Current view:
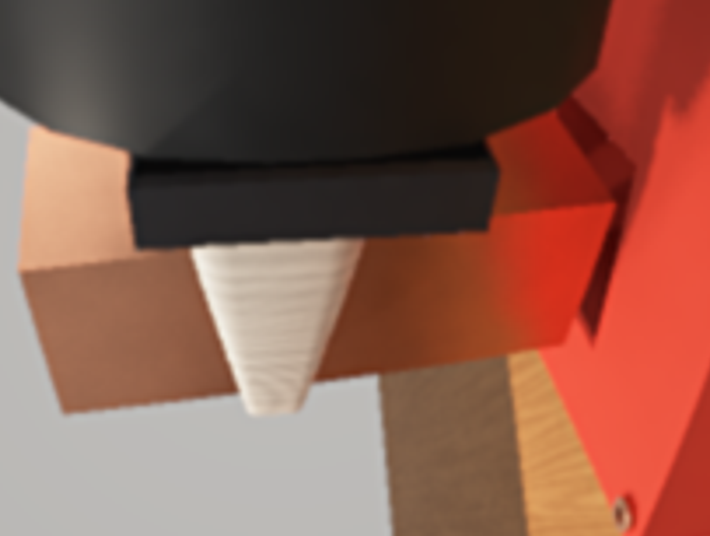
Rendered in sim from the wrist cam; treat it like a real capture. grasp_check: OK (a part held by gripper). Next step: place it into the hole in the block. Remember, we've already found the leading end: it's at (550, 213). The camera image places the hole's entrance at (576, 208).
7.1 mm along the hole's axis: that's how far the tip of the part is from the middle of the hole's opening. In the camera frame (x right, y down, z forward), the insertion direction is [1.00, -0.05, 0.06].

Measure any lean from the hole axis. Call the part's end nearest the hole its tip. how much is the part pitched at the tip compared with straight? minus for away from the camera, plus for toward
-4.4°

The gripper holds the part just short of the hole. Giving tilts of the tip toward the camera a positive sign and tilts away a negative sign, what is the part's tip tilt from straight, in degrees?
-4.4°

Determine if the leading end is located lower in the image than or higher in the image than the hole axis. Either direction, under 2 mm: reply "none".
none

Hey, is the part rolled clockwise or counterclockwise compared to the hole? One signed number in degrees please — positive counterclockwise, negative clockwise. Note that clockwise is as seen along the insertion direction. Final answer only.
-10.5

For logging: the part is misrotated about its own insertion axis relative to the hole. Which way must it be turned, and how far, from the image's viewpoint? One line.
counterclockwise 10.5 degrees

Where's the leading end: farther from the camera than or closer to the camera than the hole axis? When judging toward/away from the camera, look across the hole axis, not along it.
closer

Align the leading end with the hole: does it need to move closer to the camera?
no

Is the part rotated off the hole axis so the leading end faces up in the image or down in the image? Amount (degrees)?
up, 3.3 degrees

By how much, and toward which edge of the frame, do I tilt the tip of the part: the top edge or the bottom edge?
3.3° toward the bottom edge

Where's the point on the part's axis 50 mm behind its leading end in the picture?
(282, 244)

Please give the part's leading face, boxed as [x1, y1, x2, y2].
[501, 82, 615, 345]

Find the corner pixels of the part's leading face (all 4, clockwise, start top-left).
(532, 82), (615, 202), (564, 345), (501, 221)

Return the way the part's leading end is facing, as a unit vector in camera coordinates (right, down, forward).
[0.98, -0.11, 0.13]

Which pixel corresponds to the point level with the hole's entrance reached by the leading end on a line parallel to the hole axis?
(585, 211)

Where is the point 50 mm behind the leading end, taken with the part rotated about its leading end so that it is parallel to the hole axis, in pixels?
(279, 227)

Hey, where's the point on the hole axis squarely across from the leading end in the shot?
(542, 209)
